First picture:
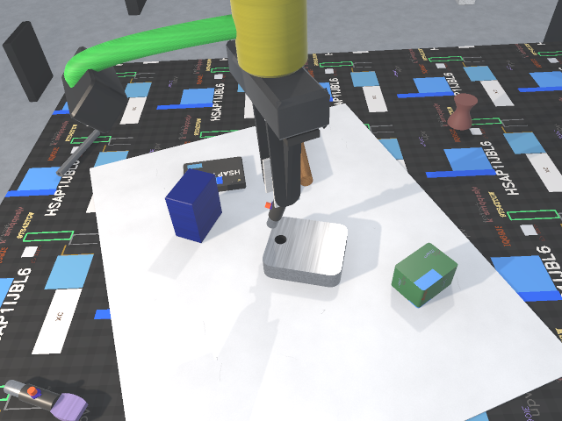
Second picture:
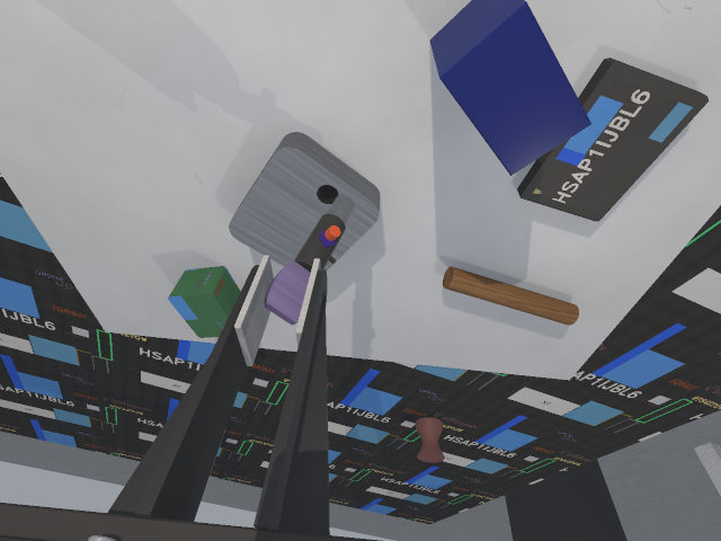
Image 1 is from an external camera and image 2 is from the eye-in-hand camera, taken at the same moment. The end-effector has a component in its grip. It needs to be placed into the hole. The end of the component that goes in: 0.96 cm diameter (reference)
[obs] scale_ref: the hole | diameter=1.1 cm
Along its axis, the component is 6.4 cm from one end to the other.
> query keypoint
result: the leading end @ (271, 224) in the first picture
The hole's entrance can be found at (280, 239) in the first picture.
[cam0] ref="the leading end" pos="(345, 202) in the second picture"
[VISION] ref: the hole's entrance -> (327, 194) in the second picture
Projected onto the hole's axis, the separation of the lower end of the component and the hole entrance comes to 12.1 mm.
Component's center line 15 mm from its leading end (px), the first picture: (275, 215)
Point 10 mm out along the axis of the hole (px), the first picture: (280, 232)
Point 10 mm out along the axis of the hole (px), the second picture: (324, 205)
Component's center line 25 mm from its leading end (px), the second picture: (323, 240)
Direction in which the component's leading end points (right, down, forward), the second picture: [0.35, -0.74, 0.57]
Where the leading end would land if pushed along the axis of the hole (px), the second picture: (348, 189)
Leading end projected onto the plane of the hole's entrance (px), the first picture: (272, 233)

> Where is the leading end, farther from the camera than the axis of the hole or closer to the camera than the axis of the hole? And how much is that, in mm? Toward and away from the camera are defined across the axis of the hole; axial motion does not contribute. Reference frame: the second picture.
5.8 mm closer

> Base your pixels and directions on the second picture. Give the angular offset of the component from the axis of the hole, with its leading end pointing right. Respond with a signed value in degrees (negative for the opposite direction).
14

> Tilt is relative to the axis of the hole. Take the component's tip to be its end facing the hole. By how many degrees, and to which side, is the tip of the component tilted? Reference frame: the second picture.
14° to the right

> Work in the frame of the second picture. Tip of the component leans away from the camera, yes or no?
No

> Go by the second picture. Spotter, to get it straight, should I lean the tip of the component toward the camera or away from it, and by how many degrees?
Away from the camera, 13°

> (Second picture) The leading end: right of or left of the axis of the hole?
Right

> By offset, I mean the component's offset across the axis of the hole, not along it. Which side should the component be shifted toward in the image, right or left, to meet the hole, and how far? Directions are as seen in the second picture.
Left, 9.1 mm

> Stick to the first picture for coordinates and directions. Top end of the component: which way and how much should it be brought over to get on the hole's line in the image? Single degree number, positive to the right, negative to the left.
-14°

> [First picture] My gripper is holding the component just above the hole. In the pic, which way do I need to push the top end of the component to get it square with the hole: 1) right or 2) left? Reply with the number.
2
